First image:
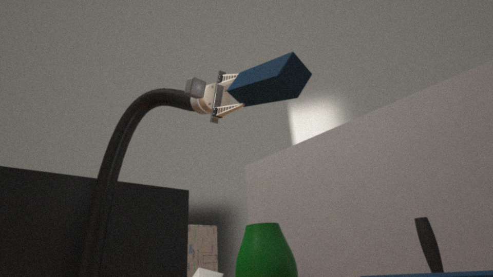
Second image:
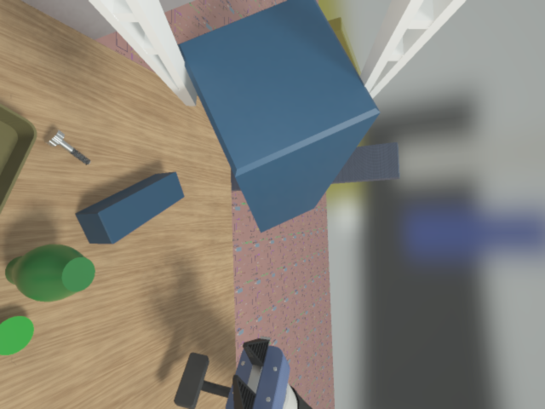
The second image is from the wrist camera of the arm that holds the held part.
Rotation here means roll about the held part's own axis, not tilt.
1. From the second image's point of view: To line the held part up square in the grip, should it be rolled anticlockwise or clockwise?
Clockwise
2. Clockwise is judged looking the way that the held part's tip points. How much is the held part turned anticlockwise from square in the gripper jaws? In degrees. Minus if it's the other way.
+27
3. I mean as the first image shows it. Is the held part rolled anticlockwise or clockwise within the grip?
Clockwise
